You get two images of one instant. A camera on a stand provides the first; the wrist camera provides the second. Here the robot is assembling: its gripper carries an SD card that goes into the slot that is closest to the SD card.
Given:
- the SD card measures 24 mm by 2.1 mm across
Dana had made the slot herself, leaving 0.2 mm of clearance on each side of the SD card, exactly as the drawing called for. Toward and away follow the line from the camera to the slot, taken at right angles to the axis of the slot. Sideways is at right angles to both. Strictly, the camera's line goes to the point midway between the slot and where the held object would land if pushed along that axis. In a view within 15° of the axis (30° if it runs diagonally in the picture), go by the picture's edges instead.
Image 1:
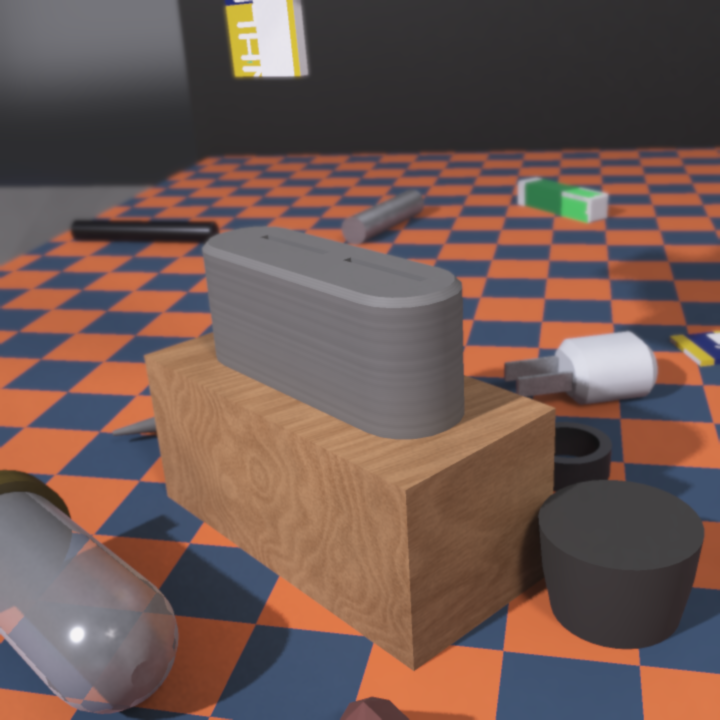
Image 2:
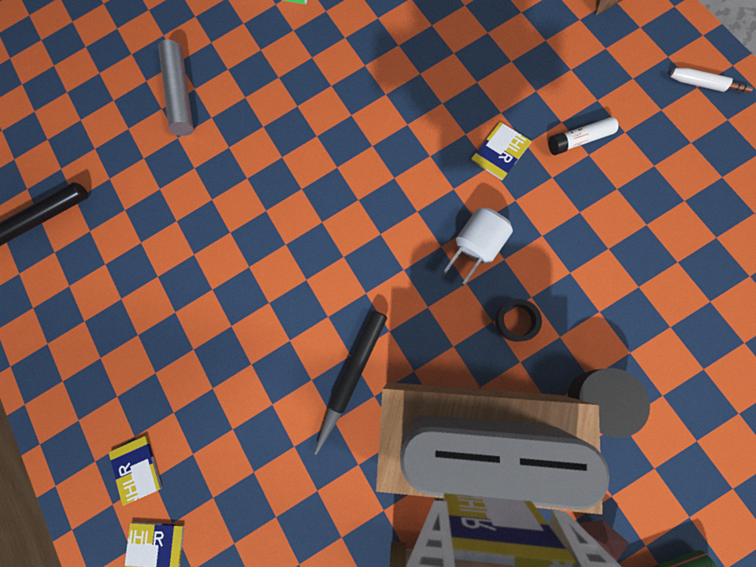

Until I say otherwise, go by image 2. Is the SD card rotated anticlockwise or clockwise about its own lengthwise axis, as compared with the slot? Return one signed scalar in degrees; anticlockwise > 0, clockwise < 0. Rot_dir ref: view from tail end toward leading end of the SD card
1.1
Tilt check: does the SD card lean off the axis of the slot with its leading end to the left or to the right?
right
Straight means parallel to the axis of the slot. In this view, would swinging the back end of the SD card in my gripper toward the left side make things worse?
Yes
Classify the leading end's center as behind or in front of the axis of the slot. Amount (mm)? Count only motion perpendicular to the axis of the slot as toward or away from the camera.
1.7 mm behind
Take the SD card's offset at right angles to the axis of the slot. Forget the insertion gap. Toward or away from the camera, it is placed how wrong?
Too far away from the camera
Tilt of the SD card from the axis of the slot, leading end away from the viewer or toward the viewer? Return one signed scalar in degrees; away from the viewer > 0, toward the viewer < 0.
1.0
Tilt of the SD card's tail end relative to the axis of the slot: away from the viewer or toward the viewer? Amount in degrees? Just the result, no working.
1.0° toward
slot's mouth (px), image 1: [293, 244]
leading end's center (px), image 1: [270, 76]
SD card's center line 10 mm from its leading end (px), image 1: [264, 28]
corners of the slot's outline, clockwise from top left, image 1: [259, 237], [268, 234], [330, 251], [322, 254]
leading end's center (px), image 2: [487, 500]
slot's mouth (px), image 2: [467, 456]
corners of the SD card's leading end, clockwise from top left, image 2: [443, 492], [531, 500], [531, 509], [443, 500]
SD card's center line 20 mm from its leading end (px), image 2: [500, 533]
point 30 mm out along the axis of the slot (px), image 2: [481, 482]
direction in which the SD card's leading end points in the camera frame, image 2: [0.12, 0.18, 0.98]
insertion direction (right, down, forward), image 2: [0.08, 0.18, 0.98]
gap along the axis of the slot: 38.8 mm
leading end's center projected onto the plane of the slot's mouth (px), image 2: [466, 462]
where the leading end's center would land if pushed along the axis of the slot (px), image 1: [286, 246]
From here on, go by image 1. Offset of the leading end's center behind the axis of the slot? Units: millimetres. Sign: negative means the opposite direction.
-1.2
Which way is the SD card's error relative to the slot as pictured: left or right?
Left
